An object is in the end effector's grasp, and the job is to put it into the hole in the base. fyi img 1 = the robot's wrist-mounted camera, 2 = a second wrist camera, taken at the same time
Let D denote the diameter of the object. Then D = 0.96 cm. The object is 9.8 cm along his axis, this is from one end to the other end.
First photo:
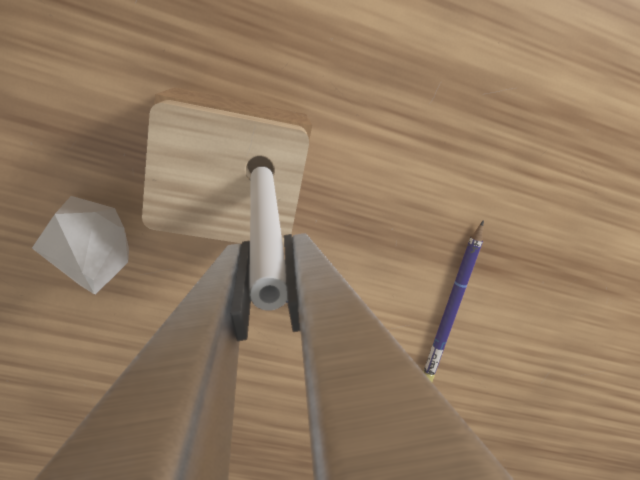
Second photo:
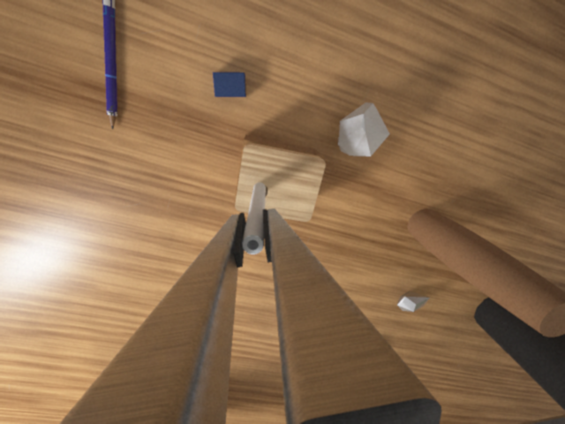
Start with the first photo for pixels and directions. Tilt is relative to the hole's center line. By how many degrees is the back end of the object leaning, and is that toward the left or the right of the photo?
2°, toward the right.
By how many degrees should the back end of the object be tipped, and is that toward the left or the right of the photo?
2°, toward the left.
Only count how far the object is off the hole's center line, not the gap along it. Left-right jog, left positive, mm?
1 mm
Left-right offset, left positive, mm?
-1 mm
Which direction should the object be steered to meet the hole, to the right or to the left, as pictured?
It should be steered to the left.
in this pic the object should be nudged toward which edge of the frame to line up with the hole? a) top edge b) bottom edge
a
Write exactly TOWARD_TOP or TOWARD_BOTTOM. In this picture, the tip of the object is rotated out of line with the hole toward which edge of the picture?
TOWARD_TOP
